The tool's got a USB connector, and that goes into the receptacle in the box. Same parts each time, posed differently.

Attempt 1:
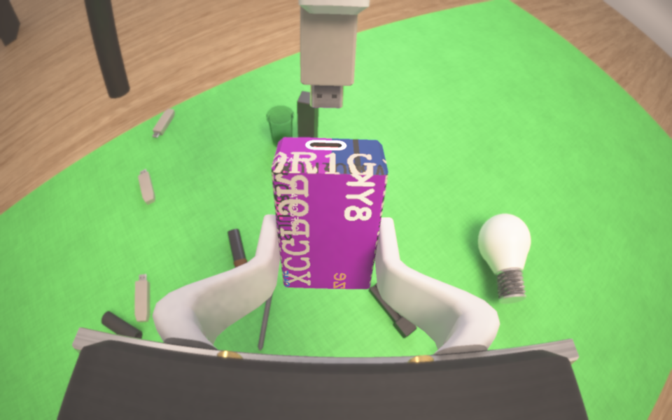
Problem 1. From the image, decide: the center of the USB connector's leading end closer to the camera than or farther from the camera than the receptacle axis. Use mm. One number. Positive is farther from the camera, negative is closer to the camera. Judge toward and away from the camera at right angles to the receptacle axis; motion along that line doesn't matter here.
0.0

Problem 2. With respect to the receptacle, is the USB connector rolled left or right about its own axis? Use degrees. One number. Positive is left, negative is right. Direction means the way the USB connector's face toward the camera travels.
0

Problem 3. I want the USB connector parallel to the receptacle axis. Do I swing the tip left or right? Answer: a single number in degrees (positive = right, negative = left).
0
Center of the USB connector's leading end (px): (326, 106)
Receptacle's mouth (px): (325, 145)
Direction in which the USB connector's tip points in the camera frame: [-0.03, 0.77, 0.64]

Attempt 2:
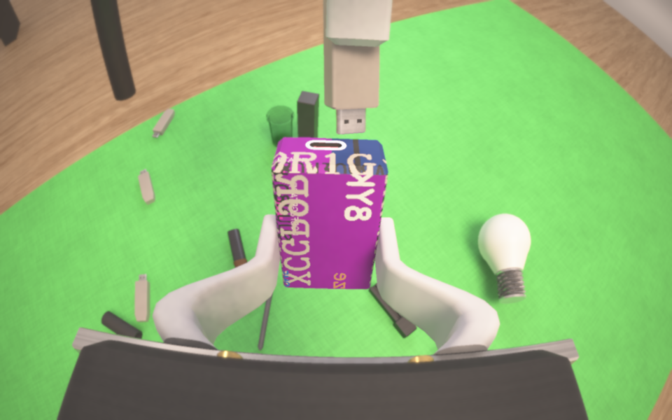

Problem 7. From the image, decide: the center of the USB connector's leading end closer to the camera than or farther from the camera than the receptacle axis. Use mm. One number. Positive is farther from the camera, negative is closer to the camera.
0.4

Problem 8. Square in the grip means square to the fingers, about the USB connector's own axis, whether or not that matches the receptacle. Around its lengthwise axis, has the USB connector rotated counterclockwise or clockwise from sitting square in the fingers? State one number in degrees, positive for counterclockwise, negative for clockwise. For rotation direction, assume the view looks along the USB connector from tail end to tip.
19

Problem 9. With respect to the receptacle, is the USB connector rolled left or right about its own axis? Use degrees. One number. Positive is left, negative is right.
-19

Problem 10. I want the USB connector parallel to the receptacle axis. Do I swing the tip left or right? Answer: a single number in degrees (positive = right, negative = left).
-3
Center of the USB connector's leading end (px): (351, 132)
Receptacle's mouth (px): (325, 145)
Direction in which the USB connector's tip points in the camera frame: [0.01, 0.90, 0.43]

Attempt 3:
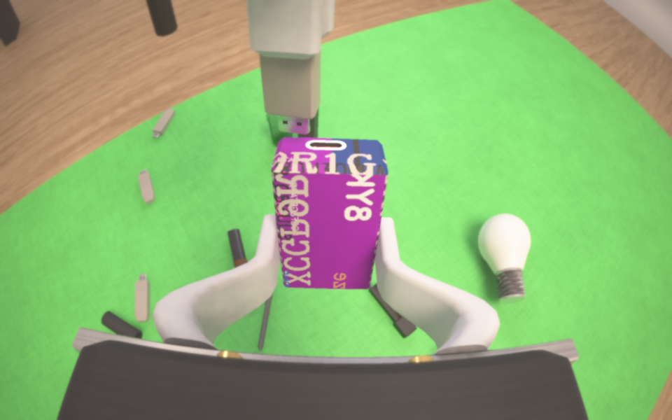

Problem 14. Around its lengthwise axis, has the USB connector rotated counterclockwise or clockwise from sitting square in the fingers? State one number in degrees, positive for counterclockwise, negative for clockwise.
0

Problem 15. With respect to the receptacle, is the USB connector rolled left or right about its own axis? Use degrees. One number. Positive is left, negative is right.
10
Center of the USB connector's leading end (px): (294, 130)
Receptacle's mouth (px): (325, 145)
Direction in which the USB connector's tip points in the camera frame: [-0.04, 0.64, 0.77]

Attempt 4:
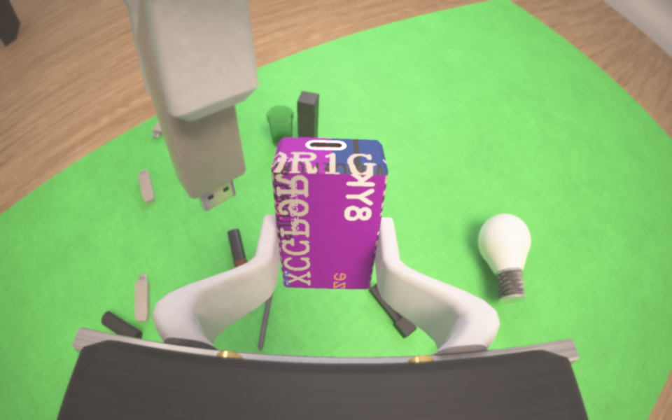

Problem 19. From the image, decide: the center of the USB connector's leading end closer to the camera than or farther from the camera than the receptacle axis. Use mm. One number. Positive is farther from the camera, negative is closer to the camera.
-21.4

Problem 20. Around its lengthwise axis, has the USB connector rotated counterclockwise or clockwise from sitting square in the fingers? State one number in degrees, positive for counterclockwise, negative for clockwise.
0

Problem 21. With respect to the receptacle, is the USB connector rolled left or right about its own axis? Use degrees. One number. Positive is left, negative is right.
-41

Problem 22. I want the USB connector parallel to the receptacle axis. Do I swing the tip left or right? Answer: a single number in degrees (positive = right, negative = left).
-1
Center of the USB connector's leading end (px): (218, 201)
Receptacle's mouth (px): (325, 145)
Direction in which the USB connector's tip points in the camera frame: [-0.03, 0.68, 0.73]

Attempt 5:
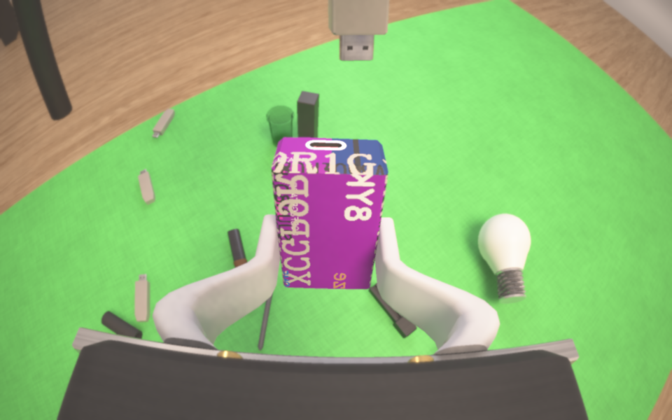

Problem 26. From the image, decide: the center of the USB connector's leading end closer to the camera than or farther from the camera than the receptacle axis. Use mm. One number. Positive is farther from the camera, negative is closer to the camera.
0.2

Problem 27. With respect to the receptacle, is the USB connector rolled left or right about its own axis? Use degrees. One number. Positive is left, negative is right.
-8

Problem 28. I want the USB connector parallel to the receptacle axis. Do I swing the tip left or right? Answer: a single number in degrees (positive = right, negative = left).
-2
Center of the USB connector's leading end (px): (356, 59)
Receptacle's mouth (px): (325, 145)
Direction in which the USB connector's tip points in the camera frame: [0.00, 0.76, 0.66]

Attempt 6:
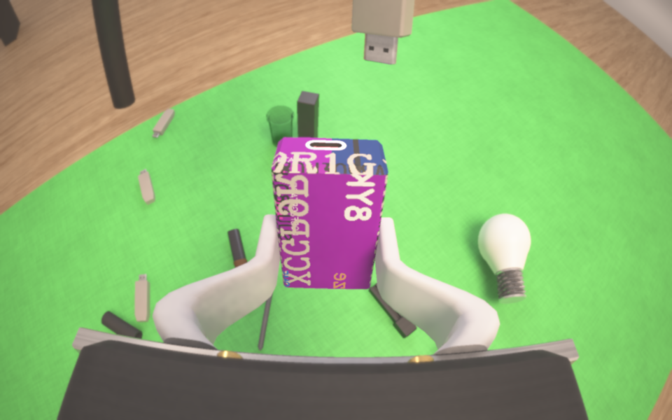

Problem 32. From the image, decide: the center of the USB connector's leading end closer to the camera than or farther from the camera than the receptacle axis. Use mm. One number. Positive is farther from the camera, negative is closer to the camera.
0.9

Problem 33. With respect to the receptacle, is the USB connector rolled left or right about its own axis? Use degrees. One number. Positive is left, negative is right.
28
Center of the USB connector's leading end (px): (379, 62)
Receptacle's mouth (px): (325, 145)
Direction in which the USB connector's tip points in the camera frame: [-0.03, 0.81, 0.58]

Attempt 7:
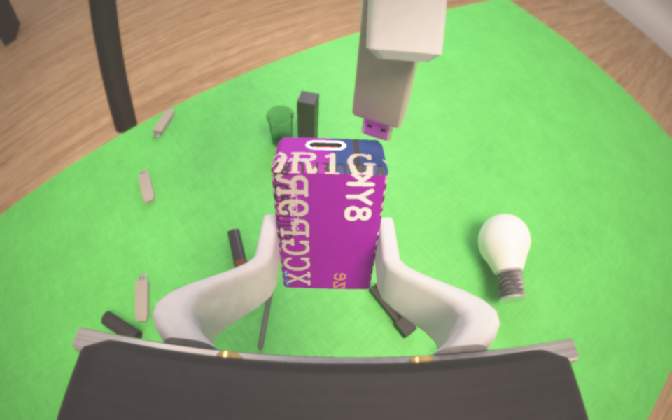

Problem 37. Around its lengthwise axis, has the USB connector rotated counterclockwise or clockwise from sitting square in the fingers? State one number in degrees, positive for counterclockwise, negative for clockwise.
-22

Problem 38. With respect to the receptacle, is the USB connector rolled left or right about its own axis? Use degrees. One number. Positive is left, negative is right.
22

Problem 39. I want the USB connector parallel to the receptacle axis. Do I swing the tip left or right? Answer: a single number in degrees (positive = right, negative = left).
2
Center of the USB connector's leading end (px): (376, 135)
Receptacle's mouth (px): (325, 145)
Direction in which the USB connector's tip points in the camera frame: [-0.05, 0.63, 0.78]

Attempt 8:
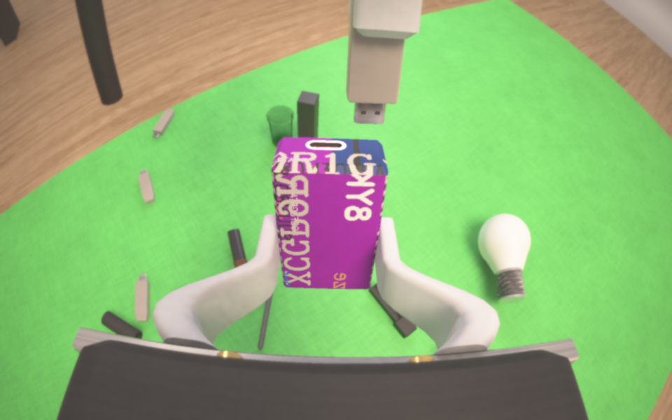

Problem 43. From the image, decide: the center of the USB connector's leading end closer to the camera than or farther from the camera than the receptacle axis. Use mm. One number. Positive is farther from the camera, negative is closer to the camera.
2.8

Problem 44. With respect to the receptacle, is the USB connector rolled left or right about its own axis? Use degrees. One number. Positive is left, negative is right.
-3

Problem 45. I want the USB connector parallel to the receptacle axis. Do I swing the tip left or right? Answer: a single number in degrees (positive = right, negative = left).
0
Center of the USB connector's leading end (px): (368, 122)
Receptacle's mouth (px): (325, 145)
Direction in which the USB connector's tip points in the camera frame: [-0.03, 0.77, 0.64]
